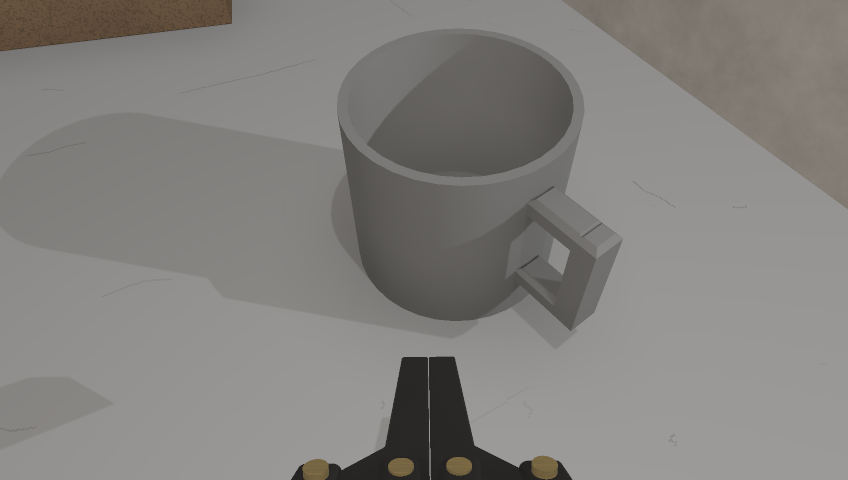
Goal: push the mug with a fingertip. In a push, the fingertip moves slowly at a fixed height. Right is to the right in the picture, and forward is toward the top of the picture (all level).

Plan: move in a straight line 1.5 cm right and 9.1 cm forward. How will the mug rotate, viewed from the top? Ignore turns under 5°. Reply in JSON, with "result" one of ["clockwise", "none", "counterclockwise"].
{"result": "none"}
